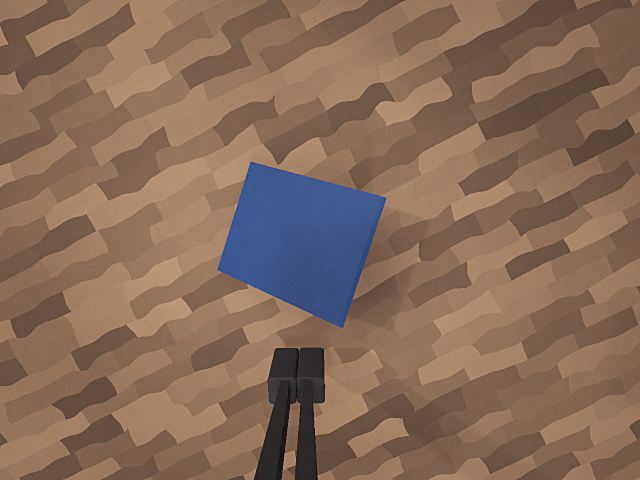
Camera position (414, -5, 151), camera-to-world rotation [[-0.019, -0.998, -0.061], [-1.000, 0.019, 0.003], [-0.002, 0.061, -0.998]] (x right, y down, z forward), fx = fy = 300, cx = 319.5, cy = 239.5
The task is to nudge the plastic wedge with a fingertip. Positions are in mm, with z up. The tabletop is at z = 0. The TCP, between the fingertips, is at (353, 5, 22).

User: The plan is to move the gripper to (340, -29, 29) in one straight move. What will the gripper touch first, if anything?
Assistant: Nothing

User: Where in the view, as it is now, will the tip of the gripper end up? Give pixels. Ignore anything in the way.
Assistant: (380, 396)
